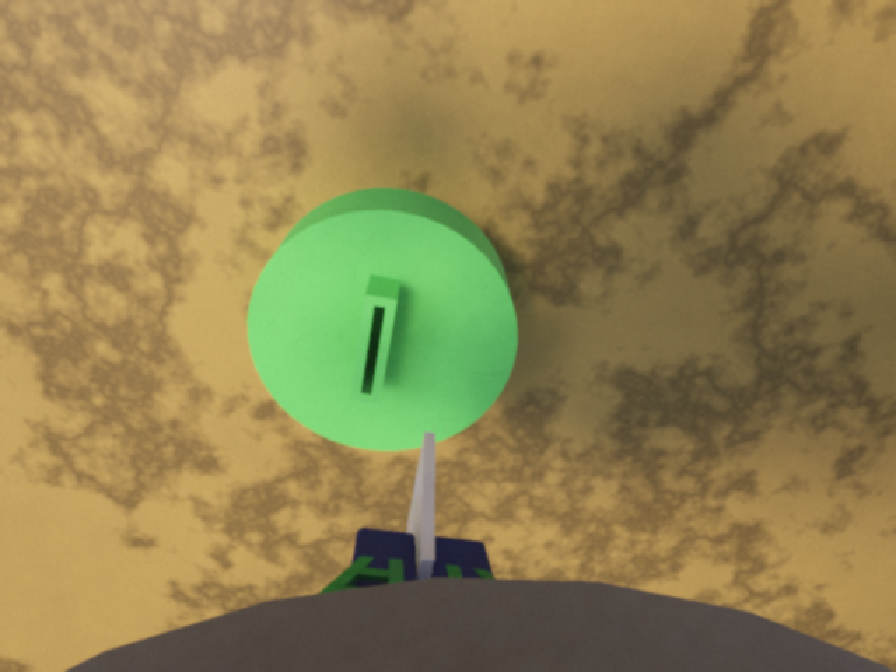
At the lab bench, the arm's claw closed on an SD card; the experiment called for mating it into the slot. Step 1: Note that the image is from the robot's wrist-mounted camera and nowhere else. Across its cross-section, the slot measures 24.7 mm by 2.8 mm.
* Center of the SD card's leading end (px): (420, 479)
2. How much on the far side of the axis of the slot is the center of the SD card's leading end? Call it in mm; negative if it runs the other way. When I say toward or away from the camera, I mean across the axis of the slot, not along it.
7.6
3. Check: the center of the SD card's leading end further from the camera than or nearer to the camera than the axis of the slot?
Further
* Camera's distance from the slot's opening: 15.7 cm
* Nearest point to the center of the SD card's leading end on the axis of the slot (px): (355, 442)
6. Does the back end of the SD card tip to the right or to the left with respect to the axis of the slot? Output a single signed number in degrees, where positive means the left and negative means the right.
0
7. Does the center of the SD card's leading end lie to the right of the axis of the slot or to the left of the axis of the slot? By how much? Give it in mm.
Right, 13.6 mm
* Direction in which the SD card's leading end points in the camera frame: [-0.01, -0.47, 0.88]
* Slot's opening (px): (372, 351)
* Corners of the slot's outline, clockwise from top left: (373, 305), (385, 307), (371, 394), (360, 393)
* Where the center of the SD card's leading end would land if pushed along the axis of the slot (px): (424, 384)
